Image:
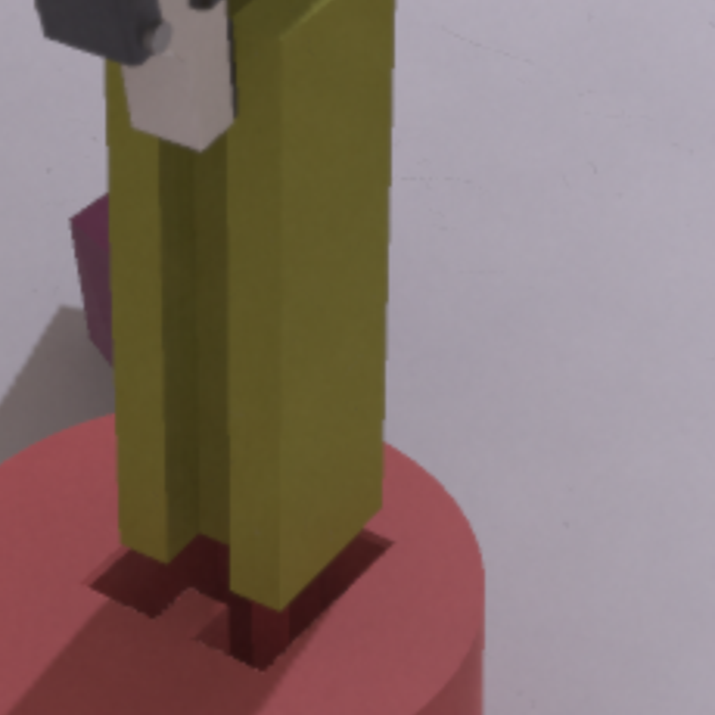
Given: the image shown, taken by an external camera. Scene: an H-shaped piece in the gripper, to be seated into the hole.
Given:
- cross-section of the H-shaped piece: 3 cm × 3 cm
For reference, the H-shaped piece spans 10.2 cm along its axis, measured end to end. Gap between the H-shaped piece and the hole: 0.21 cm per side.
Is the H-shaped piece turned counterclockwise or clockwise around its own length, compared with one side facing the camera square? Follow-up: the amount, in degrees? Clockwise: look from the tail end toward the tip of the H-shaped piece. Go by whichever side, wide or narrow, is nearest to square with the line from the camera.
Clockwise, 33°

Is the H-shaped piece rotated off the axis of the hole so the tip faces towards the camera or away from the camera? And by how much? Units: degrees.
Towards, 2°

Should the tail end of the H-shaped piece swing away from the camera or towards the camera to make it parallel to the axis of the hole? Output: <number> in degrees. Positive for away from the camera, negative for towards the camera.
-2

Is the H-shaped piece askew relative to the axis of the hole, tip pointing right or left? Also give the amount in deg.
Left, 2°

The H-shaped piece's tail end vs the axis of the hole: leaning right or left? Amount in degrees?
Right, 2°

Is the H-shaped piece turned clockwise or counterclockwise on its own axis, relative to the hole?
Counterclockwise

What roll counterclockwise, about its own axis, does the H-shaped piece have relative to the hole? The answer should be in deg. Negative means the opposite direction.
3
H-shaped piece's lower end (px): (251, 525)
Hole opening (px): (237, 563)
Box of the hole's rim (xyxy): [94, 474, 381, 657]
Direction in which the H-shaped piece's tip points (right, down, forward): [0.03, 0.78, 0.62]
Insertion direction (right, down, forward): [0.06, 0.76, 0.65]
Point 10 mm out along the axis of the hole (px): (235, 516)
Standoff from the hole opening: 7.2 mm
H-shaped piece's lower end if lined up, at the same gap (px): (236, 529)
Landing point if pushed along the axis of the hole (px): (252, 559)
